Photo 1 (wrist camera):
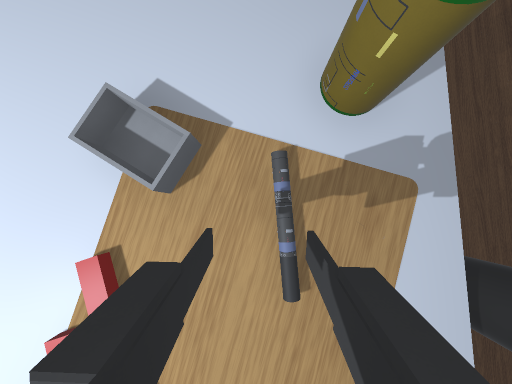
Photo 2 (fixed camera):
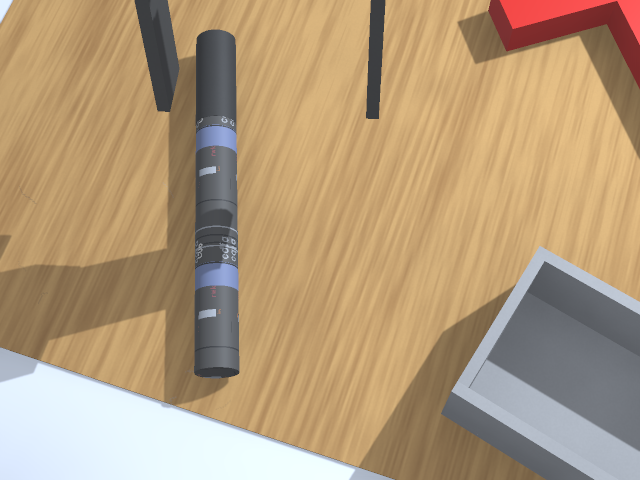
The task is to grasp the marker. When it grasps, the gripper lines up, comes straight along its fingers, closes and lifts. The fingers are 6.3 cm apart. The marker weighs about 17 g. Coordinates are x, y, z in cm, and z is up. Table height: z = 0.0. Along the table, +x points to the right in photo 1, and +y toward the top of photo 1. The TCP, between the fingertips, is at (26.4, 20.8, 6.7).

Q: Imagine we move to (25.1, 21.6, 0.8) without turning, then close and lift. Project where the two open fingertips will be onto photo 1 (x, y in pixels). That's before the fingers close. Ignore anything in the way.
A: (214, 223) and (279, 225)

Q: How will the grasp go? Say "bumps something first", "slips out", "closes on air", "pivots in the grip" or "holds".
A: bumps something first
